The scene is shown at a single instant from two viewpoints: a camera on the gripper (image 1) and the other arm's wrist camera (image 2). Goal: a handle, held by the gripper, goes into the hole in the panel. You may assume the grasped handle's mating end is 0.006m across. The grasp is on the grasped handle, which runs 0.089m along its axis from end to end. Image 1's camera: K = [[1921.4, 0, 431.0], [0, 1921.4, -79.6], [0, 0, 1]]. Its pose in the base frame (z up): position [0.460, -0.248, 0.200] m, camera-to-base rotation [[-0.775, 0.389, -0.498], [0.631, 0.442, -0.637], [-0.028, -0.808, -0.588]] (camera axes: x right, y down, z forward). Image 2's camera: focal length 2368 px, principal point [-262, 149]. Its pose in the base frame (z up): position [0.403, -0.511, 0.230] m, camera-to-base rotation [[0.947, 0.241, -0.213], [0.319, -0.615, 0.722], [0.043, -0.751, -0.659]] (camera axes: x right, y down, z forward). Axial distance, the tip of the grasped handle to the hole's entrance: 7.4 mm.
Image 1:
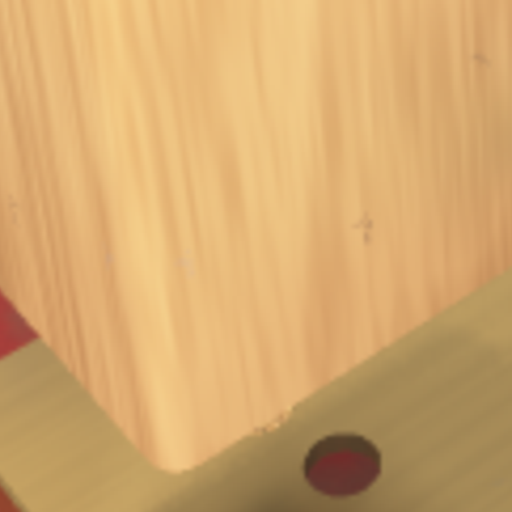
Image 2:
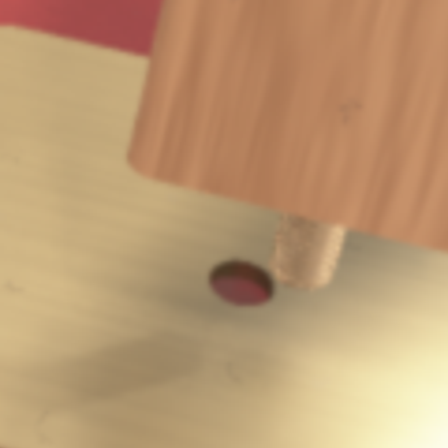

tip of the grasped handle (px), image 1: [258, 406]
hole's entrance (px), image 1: [342, 464]
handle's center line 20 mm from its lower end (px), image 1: [237, 231]
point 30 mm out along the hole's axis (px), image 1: [320, 206]
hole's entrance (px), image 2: [241, 283]
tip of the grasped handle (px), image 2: [299, 269]
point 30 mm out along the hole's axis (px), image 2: [302, 45]
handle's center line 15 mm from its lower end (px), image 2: [333, 150]
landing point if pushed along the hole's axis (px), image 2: [284, 324]
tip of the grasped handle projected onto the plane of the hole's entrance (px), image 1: [265, 464]

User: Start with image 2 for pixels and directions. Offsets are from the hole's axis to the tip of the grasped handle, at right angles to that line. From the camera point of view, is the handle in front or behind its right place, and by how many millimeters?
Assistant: In front, 4.1 mm

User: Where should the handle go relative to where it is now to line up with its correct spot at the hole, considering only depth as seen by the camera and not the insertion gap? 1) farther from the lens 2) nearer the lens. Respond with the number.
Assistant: 1

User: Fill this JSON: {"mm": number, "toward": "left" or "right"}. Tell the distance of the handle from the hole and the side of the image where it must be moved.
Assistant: {"mm": 5.0, "toward": "left"}

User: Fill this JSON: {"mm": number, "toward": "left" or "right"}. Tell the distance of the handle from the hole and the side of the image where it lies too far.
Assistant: {"mm": 5.0, "toward": "right"}

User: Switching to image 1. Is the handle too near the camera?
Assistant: No

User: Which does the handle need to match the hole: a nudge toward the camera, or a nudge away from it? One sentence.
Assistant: It needs a nudge toward the camera.
